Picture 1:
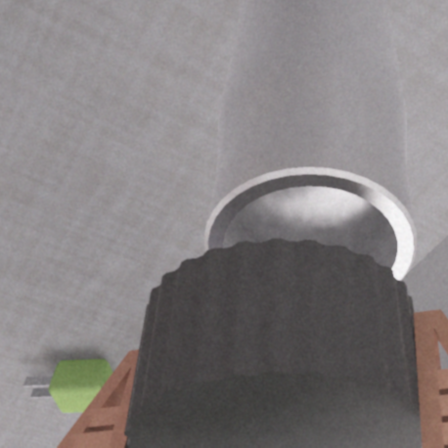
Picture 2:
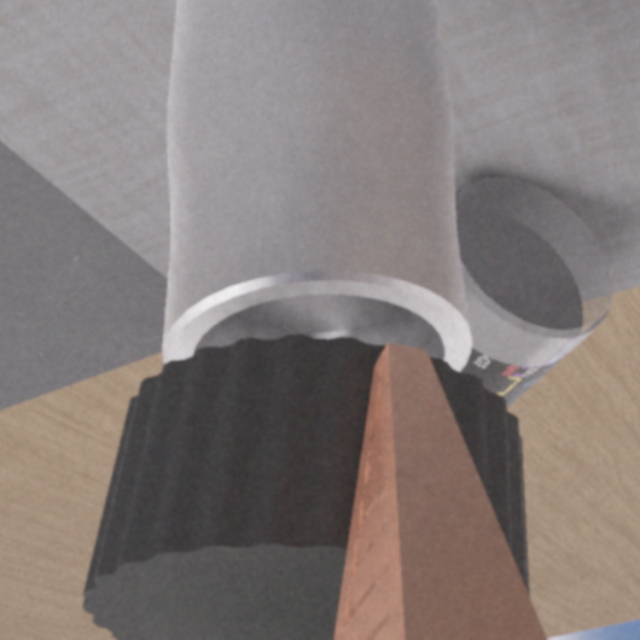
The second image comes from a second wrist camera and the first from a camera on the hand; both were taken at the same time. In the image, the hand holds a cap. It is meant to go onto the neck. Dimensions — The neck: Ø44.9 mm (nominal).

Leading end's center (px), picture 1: x=282, y=318
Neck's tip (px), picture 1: x=311, y=252
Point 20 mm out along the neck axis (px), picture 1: x=309, y=330
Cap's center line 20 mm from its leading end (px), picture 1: x=281, y=419
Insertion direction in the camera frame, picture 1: [-0.02, -0.65, 0.76]
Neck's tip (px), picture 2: x=320, y=363
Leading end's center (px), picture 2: x=327, y=440
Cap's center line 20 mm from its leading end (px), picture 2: x=312, y=593
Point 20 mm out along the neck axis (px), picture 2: x=325, y=493
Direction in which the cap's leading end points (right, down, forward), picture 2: [0.02, -0.79, 0.61]
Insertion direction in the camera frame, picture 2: [-0.10, -0.81, 0.58]
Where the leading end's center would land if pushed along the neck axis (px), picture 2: x=323, y=341
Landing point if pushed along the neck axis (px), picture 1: x=285, y=261

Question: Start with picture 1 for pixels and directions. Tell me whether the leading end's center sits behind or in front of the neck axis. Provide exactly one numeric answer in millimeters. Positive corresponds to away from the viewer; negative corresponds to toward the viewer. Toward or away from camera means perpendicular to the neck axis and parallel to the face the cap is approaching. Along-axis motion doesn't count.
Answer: 3

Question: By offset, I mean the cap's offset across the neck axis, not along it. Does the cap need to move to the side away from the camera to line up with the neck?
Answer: No

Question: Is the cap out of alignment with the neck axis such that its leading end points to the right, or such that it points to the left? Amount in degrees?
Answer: Left, 2°

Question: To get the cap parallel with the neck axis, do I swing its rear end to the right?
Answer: No

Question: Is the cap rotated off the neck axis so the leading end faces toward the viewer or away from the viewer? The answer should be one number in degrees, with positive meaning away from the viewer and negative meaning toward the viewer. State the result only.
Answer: -7

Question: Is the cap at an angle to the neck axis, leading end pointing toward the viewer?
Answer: Yes

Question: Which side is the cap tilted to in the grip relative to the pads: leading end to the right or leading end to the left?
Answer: Left
